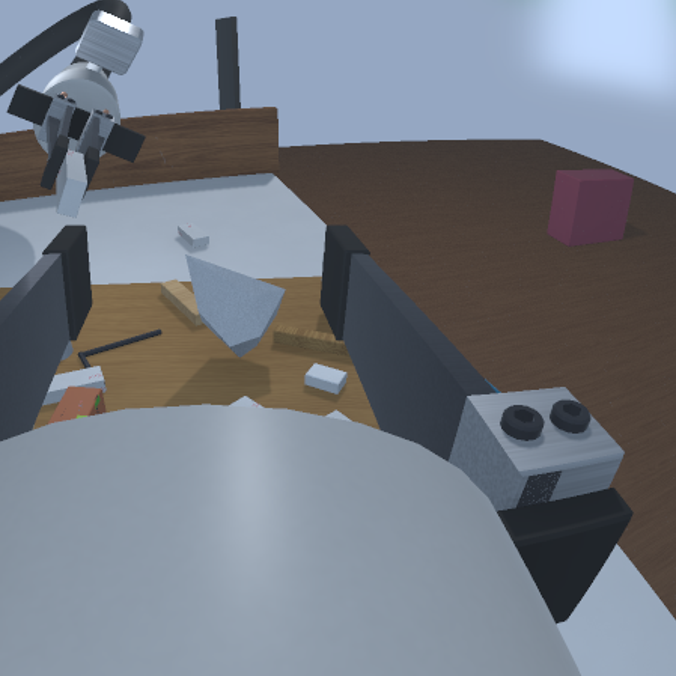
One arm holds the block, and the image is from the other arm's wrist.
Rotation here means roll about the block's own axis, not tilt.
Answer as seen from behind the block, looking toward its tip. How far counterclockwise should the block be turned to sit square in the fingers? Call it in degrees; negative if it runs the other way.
+5
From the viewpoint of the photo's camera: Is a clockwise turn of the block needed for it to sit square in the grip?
Yes
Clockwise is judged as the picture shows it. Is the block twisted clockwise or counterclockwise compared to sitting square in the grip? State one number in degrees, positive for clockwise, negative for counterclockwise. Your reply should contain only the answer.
-5
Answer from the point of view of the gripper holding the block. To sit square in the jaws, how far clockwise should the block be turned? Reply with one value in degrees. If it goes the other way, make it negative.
-5
